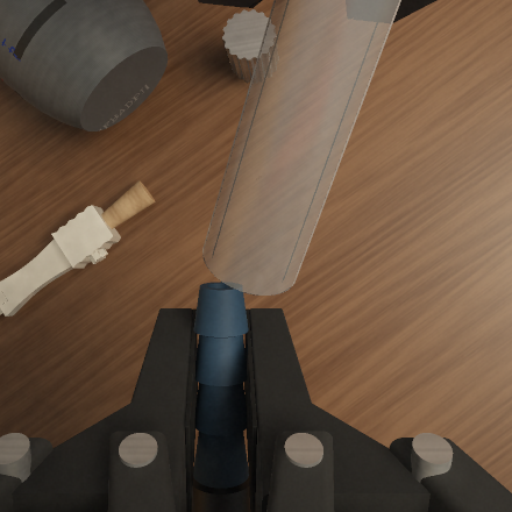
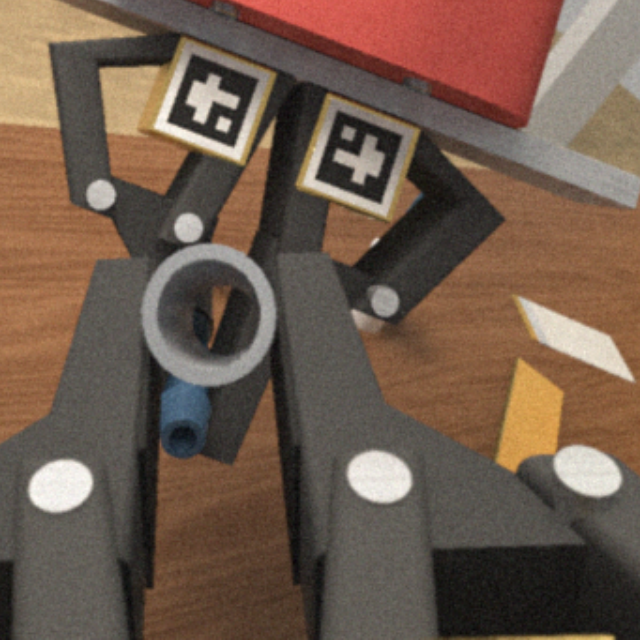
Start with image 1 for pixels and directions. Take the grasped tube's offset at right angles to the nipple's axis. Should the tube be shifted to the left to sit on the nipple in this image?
Yes
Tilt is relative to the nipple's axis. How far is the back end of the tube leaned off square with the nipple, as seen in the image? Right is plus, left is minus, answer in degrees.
14°
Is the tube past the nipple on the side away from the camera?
No
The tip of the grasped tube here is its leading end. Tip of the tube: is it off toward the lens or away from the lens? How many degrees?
Away from the lens, 29°
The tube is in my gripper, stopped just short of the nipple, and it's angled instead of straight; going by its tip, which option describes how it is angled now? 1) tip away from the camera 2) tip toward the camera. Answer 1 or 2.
1
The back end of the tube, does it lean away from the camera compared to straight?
No
